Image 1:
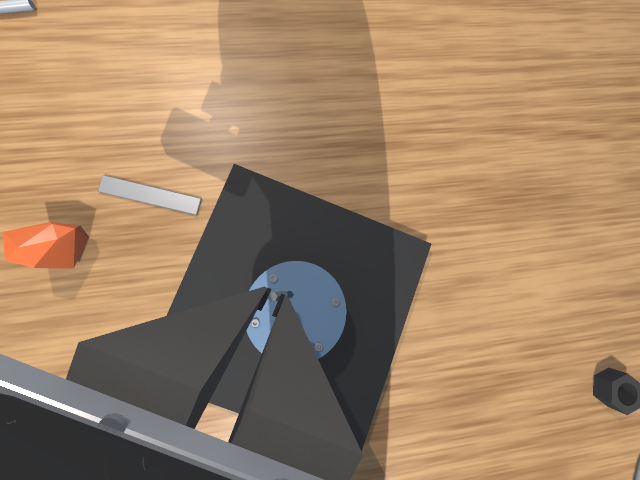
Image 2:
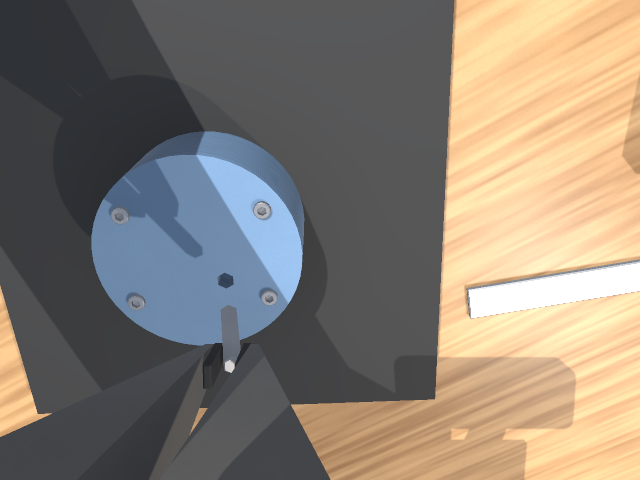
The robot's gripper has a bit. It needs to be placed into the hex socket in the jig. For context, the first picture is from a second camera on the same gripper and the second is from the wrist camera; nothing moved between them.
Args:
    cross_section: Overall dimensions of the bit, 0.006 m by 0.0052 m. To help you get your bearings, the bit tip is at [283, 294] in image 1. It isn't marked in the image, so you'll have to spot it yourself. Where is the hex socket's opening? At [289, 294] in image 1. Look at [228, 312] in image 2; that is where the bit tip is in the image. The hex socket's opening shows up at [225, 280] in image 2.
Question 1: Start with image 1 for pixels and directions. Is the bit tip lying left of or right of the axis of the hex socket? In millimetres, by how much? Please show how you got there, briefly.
Leading end at [283, 294], hex socket at [289, 294]
Gap along the axis ≈ 22.4 mm
Pushed straight in, it lands at [284, 292]
Its miss has a component of 5.1 px left
Scale that way ≈ 1.35 px/mm
Offset = 5.1 / 1.35 = 3.8 mm
Answer: Left, 3.8 mm

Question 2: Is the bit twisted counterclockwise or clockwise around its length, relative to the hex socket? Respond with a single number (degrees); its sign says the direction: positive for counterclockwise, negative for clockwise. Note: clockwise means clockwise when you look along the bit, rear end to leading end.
-2

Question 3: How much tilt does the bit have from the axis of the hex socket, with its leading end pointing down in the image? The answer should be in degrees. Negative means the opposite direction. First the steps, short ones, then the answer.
Leading end at [283, 294]
30 mm back along its center line: [273, 296]
If it were straight, that would be at [282, 299]
The difference has a component of 2.8 px up in the image
At about 1.78 px/mm, that's 2.8 / 1.78 = 1.6 mm
Its rear end leans asin(1.6 / 30) = 3° that way, so its leading end points down in the image
Answer: +3

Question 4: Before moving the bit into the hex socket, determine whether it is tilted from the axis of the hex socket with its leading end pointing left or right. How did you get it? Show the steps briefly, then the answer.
Leading end at [283, 294]
30 mm back along its center line: [273, 296]
If it were straight, that would be at [282, 299]
The difference has a component of 9.1 px left
At about 1.77 px/mm, that's 9.1 / 1.77 = 5.1 mm
Its rear end leans asin(5.1 / 30) = 10° that way, so its leading end points right
Answer: Right

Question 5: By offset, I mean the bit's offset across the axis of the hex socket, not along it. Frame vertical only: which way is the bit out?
Toward the top

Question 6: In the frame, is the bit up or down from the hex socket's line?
It's up from the line in the frame.

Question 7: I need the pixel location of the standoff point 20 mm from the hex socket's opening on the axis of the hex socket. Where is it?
[289, 297]

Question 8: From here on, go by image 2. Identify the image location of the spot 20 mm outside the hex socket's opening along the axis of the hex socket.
[217, 307]

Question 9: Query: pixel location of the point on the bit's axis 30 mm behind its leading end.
[232, 362]

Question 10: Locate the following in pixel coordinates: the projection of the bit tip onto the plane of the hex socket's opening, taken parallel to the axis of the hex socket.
[237, 281]
